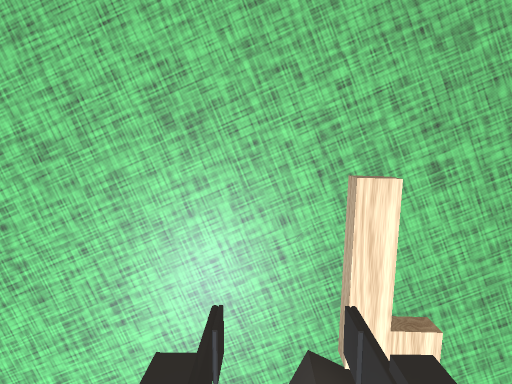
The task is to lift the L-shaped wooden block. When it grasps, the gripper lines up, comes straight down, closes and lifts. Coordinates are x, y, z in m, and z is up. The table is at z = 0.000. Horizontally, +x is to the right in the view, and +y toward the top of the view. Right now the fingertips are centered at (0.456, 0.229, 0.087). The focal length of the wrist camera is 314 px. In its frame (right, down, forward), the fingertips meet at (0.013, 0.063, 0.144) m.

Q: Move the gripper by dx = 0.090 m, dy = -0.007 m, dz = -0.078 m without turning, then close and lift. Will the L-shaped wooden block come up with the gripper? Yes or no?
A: No
